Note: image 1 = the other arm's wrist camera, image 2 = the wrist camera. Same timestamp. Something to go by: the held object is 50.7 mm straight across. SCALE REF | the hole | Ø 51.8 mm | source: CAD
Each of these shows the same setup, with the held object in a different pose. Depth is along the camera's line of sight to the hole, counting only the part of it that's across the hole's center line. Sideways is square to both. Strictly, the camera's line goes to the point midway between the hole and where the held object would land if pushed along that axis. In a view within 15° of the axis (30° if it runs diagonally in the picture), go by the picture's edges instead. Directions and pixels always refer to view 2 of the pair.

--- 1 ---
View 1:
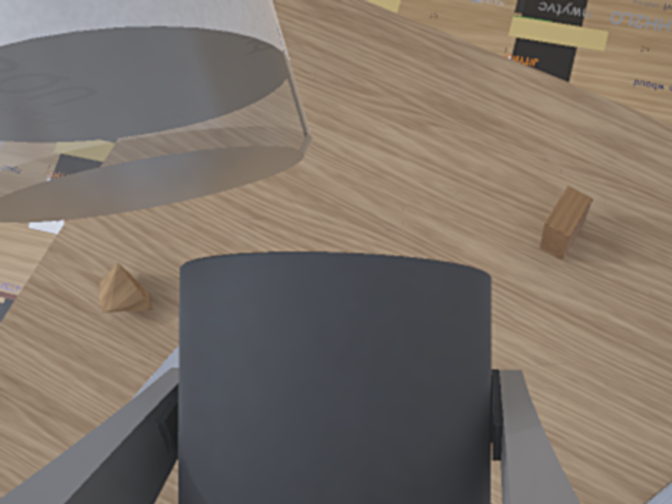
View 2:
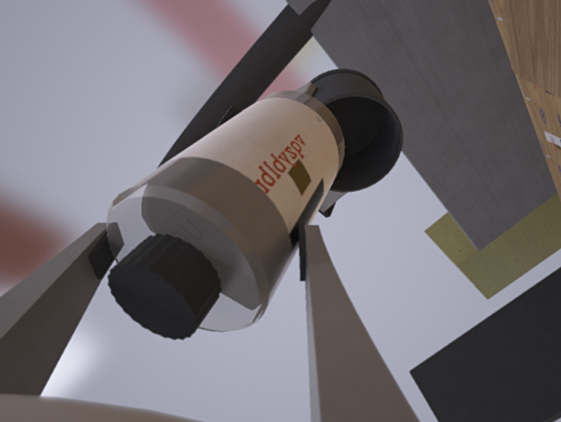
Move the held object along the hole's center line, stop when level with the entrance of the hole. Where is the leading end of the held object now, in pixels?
[293, 134]

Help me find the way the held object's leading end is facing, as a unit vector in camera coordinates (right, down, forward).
[0.35, -0.53, 0.77]

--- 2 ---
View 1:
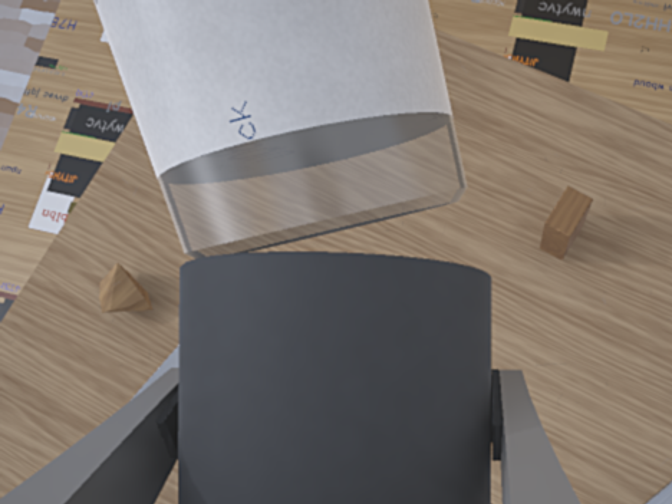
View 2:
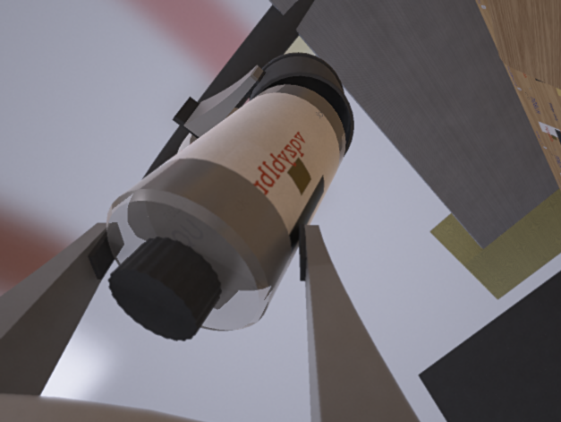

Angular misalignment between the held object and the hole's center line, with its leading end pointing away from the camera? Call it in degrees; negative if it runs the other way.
-2.4

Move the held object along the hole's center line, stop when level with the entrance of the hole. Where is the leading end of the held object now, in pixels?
[293, 132]

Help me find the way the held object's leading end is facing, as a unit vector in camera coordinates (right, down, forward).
[0.35, -0.56, 0.75]

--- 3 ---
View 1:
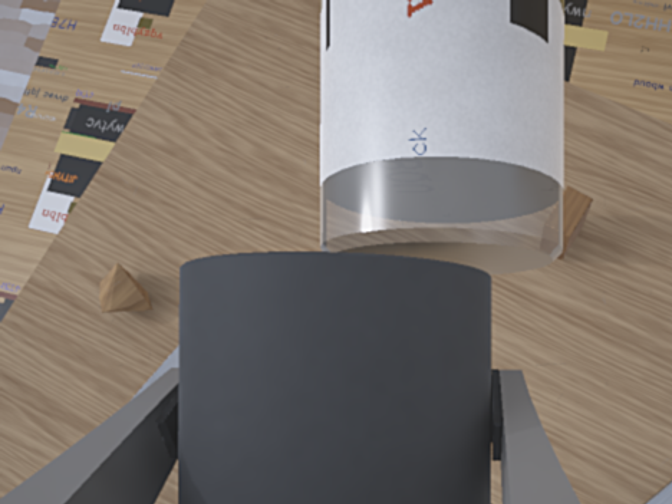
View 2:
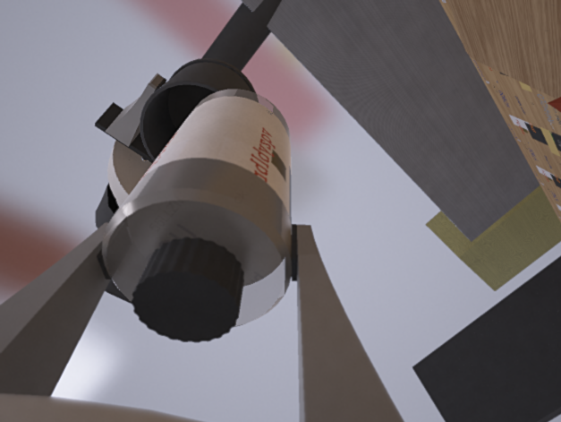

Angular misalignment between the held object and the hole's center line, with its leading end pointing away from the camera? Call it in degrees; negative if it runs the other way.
0.0

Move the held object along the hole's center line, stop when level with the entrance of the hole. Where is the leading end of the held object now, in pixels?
[240, 137]

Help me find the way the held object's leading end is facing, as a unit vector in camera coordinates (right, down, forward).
[0.01, -0.56, 0.83]

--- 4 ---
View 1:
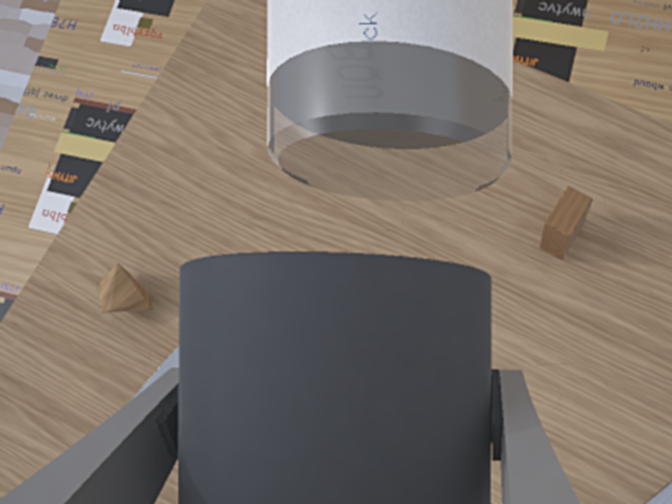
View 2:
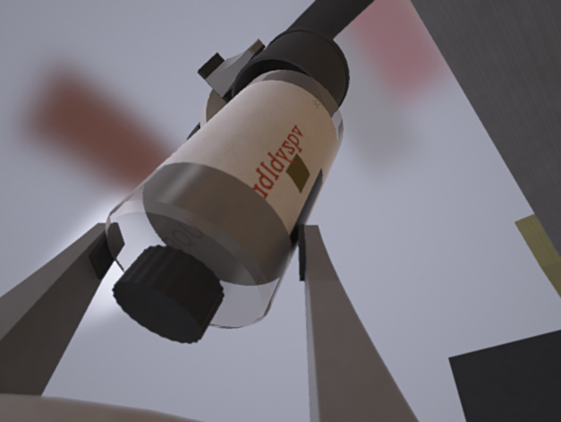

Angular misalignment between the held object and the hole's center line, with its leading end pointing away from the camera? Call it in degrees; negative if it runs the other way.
0.0

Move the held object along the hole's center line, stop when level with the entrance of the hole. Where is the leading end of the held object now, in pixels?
[305, 103]

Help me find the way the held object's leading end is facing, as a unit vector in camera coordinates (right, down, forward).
[0.33, -0.64, 0.70]
